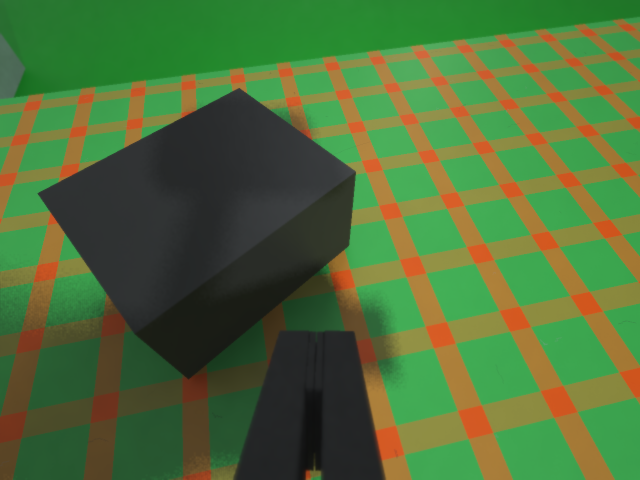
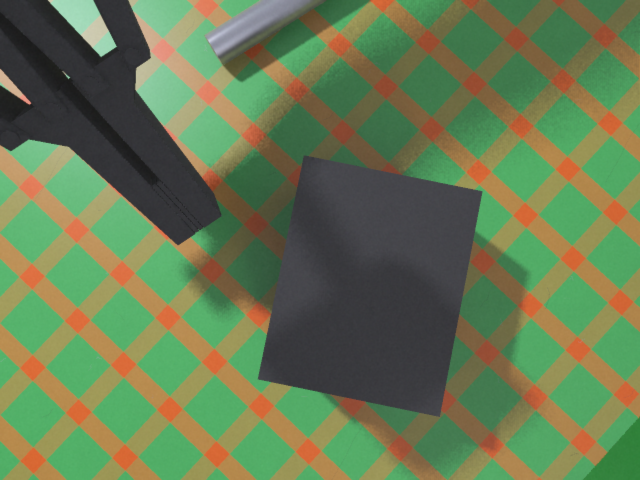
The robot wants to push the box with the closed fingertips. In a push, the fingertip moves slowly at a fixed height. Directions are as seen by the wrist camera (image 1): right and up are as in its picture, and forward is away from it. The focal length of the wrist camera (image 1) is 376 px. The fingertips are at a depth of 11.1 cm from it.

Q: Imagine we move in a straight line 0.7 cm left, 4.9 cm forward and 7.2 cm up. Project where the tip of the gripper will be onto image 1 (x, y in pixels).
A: [302, 157]

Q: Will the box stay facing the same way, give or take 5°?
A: No.

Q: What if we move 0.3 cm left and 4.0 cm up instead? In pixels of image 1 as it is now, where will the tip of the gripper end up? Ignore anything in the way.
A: [307, 229]
